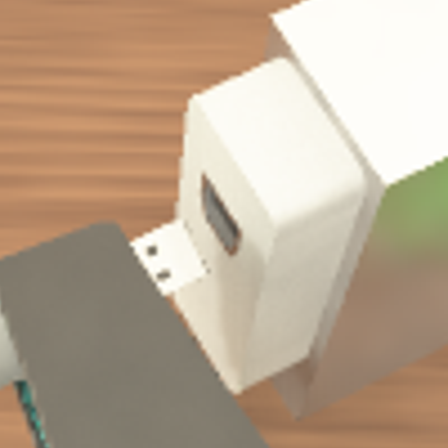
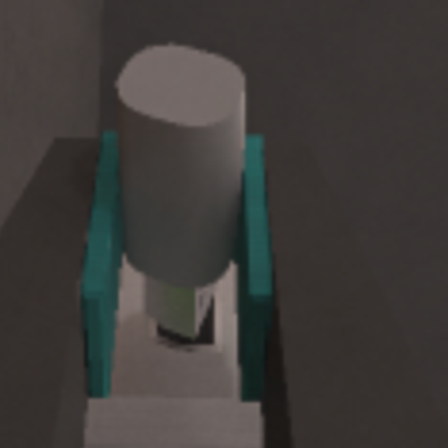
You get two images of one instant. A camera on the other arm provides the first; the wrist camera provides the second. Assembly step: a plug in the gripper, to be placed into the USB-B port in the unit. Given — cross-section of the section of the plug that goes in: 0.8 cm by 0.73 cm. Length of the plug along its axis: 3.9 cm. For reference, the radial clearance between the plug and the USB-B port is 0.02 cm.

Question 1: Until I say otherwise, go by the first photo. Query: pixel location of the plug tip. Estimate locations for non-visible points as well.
(190, 249)

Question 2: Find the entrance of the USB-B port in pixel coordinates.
(219, 218)

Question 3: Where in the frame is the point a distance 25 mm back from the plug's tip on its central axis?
(22, 329)

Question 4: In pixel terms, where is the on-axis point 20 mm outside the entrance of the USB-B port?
(88, 282)

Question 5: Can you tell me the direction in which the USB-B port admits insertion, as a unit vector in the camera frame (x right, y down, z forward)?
[0.88, -0.45, 0.15]

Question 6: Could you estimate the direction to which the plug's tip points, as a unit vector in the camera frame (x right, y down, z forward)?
[0.89, -0.44, 0.13]

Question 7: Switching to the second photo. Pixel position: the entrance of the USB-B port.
(185, 315)

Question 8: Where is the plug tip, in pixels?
(179, 304)

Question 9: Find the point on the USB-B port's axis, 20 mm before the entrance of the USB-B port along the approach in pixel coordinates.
(189, 222)

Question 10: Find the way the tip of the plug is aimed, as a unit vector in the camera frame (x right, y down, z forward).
[-0.02, 0.77, 0.63]

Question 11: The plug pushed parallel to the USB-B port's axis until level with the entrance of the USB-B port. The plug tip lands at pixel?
(178, 327)

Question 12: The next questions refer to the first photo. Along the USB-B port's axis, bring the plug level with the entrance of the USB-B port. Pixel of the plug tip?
(225, 232)

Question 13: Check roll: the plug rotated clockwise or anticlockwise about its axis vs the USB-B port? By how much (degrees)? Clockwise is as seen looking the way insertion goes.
Clockwise, 21°

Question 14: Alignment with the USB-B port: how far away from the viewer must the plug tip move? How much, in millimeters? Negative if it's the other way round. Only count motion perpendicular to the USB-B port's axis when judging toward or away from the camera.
0

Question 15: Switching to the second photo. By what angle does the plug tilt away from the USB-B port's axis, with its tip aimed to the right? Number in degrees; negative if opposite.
1
